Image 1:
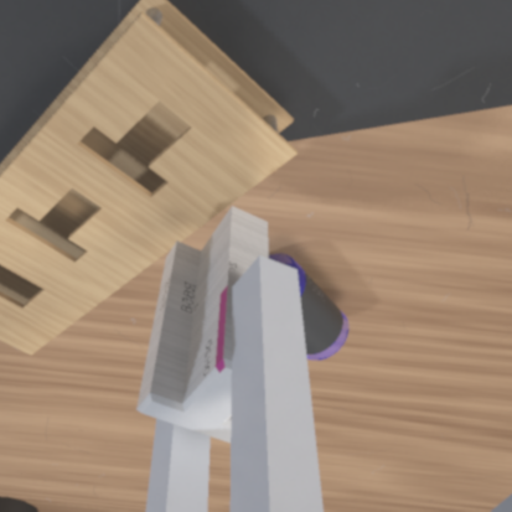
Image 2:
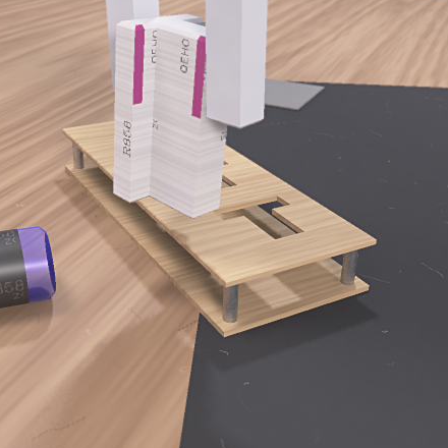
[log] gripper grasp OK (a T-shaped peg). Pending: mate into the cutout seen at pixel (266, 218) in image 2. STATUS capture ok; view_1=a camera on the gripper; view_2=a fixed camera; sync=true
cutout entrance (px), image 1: (144, 144)
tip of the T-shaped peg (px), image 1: (227, 243)
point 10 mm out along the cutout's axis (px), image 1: (139, 163)
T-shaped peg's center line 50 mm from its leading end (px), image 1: (218, 381)
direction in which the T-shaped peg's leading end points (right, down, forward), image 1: [0.07, -0.61, 0.79]
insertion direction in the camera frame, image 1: [0.05, -0.66, 0.75]
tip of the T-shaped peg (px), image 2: (174, 200)
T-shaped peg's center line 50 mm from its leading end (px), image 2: (184, 47)
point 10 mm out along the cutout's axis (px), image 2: (268, 193)
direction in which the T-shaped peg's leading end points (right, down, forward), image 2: [-0.08, 0.87, 0.48]
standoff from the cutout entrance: 14.6 mm
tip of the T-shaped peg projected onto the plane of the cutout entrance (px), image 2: (174, 239)
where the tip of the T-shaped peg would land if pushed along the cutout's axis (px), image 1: (228, 212)
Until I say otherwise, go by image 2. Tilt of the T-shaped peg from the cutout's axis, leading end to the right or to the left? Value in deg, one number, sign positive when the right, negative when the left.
-3
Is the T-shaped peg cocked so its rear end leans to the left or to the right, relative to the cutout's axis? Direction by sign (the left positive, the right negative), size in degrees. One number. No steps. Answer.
-3
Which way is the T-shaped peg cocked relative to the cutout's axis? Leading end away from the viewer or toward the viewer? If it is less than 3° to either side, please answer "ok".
ok
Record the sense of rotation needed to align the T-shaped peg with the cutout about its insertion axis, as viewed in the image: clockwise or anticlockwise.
clockwise
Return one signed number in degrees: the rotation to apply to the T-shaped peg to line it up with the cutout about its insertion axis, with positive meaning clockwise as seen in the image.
17
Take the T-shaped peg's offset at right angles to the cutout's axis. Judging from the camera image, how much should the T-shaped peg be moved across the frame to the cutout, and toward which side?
32.0 mm toward the right
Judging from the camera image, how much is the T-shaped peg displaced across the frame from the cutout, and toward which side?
32.0 mm toward the left
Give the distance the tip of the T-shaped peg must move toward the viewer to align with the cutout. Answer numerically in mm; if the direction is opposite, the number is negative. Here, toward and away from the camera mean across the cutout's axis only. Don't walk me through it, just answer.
-18.2
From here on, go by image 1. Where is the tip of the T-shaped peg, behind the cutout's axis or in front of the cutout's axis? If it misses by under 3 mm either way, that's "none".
behind
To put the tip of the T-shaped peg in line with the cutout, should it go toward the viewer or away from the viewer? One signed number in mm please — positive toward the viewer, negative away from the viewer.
22.6
